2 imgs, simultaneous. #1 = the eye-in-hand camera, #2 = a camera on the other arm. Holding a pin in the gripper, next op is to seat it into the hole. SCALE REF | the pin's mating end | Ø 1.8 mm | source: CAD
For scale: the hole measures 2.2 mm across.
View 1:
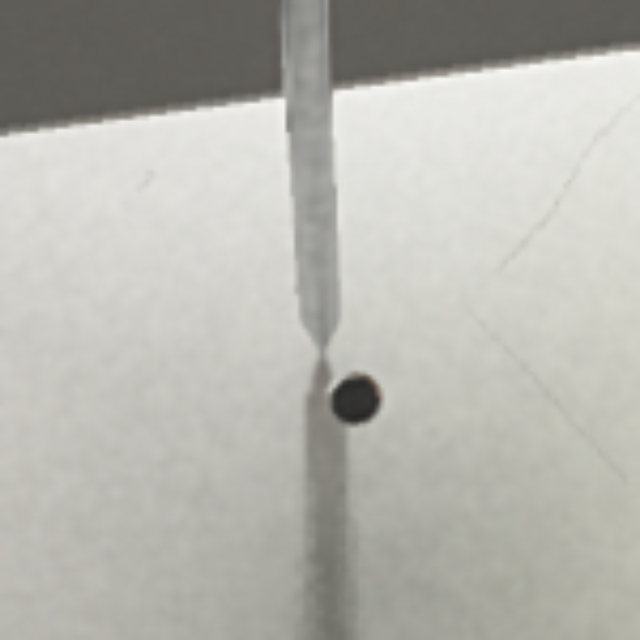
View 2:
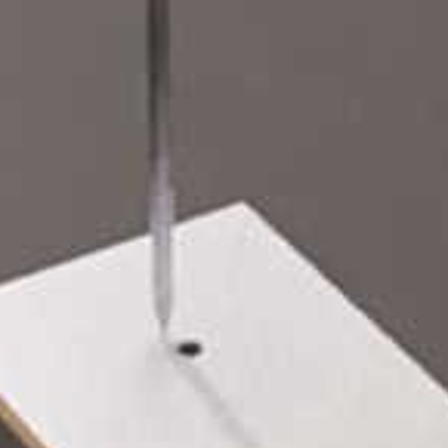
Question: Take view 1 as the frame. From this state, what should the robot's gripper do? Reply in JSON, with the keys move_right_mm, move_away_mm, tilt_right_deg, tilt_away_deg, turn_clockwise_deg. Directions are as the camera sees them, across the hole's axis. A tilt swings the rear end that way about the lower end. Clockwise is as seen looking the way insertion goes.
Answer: {"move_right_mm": 1.2, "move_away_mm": -2.3, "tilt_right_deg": -1, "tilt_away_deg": -11, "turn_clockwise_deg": 0}
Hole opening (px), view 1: [354, 398]
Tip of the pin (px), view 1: [322, 350]
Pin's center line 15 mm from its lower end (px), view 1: [311, 144]
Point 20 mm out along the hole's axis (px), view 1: [342, 208]
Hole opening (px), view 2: [189, 348]
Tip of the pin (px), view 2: [163, 334]
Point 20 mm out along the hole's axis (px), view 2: [207, 159]
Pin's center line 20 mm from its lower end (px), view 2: [159, 123]
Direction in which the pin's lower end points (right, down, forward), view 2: [0.06, 0.86, 0.51]
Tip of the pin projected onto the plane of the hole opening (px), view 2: [163, 336]
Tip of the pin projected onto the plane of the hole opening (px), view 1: [322, 352]
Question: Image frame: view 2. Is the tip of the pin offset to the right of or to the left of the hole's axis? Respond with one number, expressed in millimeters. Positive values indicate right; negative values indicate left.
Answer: -2.3
